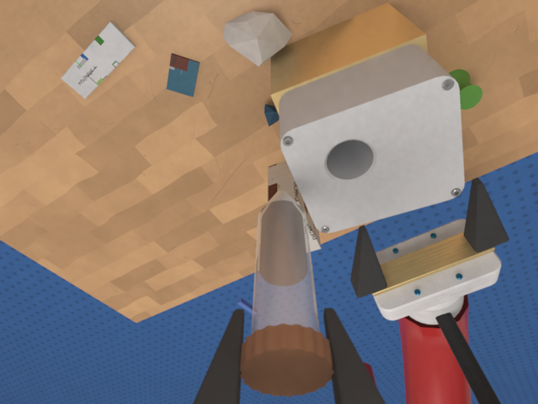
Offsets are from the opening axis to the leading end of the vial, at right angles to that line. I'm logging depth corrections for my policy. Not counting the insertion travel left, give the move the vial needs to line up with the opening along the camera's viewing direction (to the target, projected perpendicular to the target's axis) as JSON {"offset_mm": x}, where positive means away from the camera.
{"offset_mm": -10}
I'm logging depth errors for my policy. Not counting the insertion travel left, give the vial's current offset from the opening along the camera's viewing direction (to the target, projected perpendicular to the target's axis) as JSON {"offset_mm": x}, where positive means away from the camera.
{"offset_mm": 10}
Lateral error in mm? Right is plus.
-43 mm
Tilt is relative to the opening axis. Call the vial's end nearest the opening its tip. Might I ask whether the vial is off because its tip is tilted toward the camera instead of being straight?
No
